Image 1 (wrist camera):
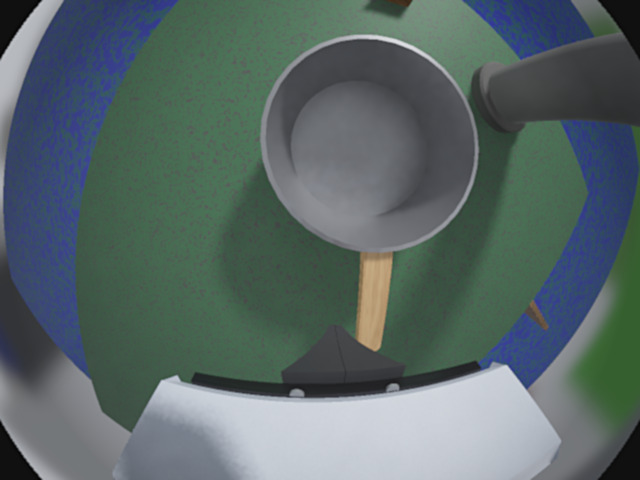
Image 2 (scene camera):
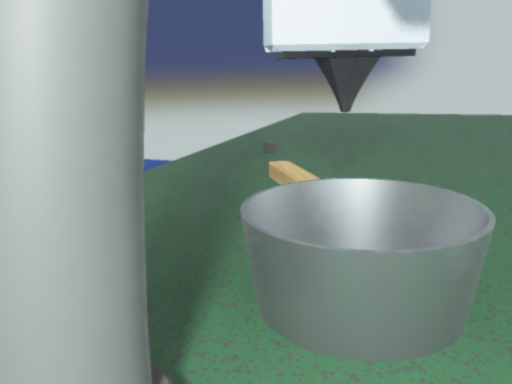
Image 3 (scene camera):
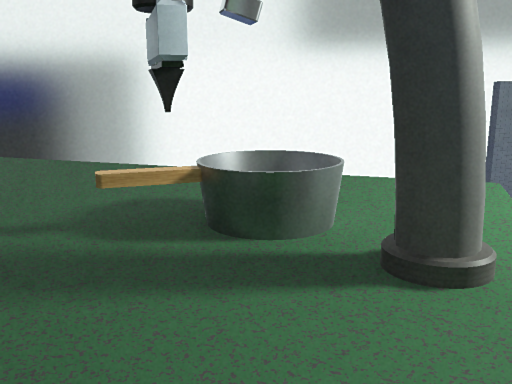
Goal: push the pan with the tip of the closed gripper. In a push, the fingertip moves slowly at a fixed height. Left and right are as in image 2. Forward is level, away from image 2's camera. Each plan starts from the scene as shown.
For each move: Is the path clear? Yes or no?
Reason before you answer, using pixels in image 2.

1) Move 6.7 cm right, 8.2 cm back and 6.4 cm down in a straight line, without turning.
Path of the gripper's tip: [345, 112] to [455, 208]
Height above the table: 12.1 cm to 5.7 cm
After 10.0 cm, a finger hits the pan at [431, 186].
Answer: No

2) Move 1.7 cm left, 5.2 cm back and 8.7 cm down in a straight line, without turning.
Path of the gripper's tip: [345, 112] to [333, 227]
Height above the table: 12.1 cm to 3.4 cm
After 6.1 cm, a finger hits the pan at [341, 178].
Answer: No
